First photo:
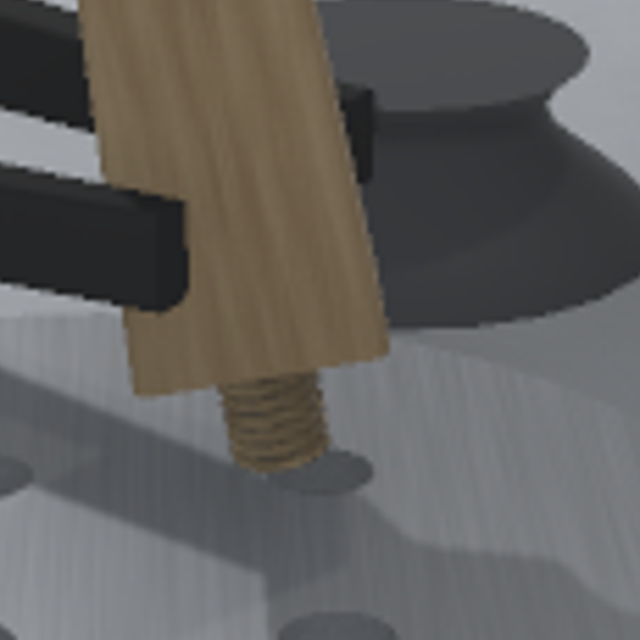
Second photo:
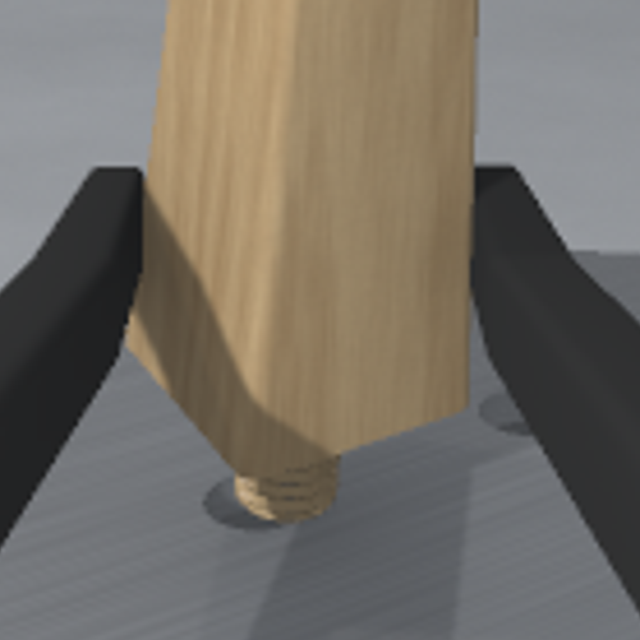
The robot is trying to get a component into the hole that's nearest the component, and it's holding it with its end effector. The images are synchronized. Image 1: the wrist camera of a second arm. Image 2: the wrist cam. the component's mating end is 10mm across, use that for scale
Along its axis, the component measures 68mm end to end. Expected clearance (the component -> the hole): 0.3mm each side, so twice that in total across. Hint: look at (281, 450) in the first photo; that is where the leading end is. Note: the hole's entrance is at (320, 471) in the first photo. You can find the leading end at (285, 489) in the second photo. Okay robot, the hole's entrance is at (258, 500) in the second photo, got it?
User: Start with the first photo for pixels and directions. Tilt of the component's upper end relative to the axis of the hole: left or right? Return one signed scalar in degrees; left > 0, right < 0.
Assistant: 10
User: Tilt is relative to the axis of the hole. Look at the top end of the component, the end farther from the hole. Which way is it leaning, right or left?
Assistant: Left
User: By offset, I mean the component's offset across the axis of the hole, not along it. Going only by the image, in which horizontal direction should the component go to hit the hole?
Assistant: Rightward
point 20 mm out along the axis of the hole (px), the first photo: (321, 280)
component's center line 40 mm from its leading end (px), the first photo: (207, 55)
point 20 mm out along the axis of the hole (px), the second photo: (257, 301)
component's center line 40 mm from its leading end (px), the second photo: (314, 100)
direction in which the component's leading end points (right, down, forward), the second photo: [-0.07, 0.95, 0.30]
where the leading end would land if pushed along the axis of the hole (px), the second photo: (285, 516)
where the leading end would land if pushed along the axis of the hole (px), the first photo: (281, 475)
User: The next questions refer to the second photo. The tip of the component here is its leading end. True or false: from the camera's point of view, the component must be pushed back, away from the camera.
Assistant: True
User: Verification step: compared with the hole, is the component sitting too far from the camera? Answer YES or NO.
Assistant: NO
